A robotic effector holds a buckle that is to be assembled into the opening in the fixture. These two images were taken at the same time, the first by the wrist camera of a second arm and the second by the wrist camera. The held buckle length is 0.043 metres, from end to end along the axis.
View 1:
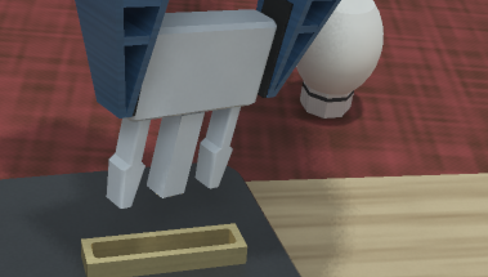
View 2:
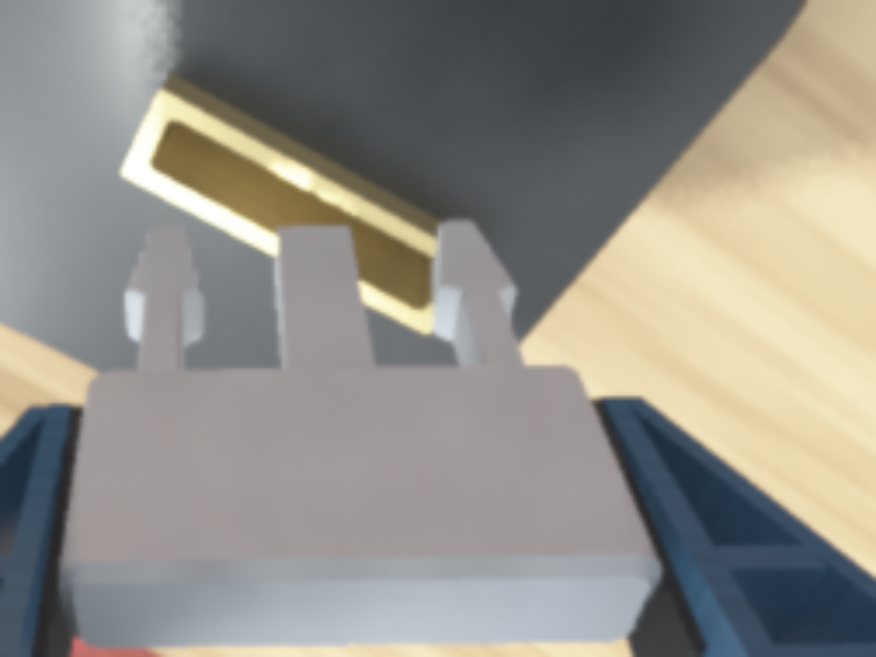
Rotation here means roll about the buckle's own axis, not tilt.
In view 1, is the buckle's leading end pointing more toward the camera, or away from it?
Away
